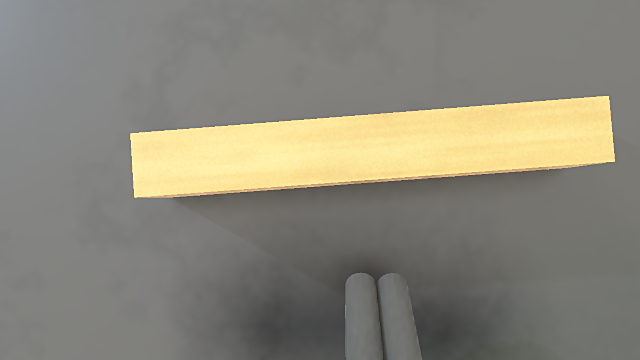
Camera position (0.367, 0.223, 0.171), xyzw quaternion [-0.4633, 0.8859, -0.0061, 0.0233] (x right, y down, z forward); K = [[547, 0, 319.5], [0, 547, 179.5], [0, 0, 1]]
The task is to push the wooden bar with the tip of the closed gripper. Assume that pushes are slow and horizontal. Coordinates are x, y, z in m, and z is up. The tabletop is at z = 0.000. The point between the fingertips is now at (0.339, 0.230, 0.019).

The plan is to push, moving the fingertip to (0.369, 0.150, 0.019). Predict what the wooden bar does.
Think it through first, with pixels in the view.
The push goes from (375, 296) to (552, 40).
In the view, it goes mostly up.
The center of mass is at (365, 152).
The push's line passes right of the center of mass.
Pushing up, right of the center of mass, turns it counterclockwise.
Answer: It slides, and turns counterclockwise by about 25° (seen from above).

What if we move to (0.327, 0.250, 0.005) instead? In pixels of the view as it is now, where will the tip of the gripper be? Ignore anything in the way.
(339, 359)
